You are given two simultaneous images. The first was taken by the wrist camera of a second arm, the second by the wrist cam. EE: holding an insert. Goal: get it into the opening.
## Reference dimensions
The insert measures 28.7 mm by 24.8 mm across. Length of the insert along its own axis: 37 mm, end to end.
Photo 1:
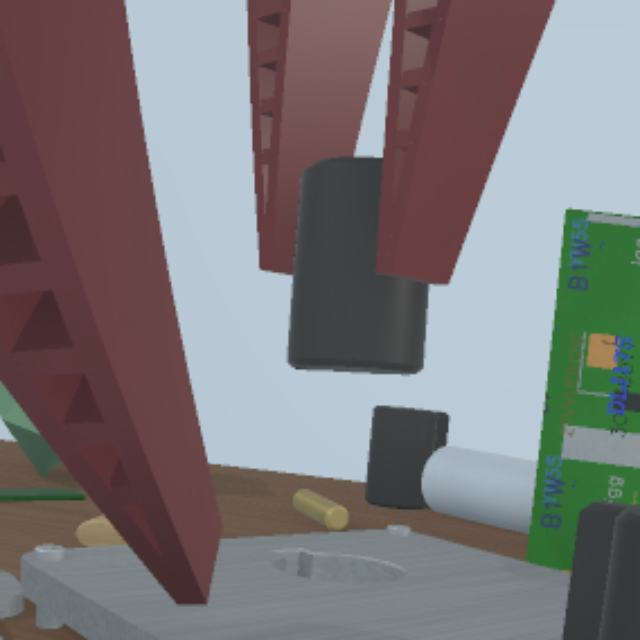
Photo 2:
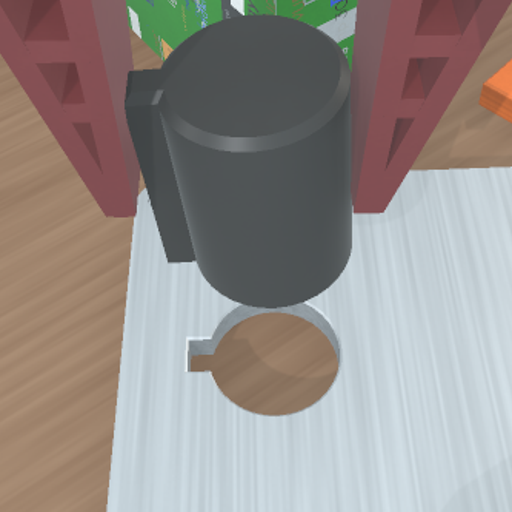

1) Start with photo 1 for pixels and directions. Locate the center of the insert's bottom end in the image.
(355, 370)

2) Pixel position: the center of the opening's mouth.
(339, 567)

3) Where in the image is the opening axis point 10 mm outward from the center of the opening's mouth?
(344, 514)

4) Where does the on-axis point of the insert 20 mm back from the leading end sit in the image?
(362, 261)

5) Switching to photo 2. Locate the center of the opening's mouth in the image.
(273, 351)

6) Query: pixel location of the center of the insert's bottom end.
(273, 243)

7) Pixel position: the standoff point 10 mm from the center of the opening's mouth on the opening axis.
(272, 324)

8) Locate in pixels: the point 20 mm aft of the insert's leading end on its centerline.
(262, 159)

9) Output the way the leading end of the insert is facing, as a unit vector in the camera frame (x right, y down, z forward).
[0.10, 0.66, 0.74]

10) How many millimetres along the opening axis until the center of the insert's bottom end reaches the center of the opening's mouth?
37 mm

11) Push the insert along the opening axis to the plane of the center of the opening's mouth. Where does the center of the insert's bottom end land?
(277, 357)

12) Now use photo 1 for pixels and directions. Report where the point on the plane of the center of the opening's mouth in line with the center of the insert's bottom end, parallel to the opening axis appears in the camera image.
(336, 568)

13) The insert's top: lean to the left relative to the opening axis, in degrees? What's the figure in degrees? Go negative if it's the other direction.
+2

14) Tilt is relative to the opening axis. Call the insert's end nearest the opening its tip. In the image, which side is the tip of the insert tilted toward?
Right

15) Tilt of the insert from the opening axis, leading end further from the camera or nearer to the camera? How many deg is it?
2° nearer

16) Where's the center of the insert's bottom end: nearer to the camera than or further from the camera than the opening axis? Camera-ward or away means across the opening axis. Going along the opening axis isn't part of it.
Nearer

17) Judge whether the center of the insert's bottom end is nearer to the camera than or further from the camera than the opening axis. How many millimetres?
1 mm nearer

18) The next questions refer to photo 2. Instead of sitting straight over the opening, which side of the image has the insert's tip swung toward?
Right

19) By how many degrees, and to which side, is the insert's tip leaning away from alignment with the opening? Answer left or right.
3 degrees, right
